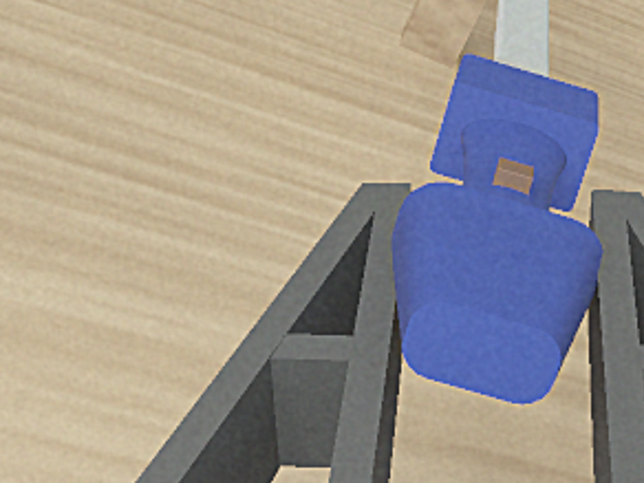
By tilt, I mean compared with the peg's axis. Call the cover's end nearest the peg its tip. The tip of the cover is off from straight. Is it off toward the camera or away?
away
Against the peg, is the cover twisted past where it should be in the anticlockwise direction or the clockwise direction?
anticlockwise
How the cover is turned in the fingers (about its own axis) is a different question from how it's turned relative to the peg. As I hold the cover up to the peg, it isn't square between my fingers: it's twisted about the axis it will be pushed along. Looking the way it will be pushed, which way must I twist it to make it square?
Counterclockwise
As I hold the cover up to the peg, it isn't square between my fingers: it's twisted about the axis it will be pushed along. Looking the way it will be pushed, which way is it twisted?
Clockwise
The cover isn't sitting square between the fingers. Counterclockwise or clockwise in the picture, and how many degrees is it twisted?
Clockwise, 15°
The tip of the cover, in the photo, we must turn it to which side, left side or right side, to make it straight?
left
